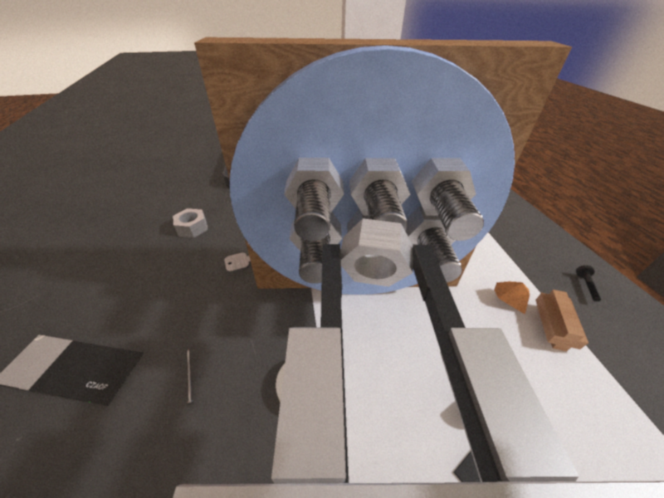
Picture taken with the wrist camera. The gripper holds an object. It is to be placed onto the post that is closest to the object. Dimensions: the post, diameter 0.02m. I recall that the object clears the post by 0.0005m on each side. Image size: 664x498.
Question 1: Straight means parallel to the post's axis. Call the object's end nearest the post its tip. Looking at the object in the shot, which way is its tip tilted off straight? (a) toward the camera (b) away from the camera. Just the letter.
a

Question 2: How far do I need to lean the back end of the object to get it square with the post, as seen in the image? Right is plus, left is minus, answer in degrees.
13°

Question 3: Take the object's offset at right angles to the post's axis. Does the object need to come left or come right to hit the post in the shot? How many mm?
Right, 7.5 mm

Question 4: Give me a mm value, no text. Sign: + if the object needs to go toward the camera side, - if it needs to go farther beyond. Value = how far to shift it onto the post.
1.9

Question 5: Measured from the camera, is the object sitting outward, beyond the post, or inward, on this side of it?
Outward

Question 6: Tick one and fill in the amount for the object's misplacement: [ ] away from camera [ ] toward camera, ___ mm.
Away from camera, 1.9 mm
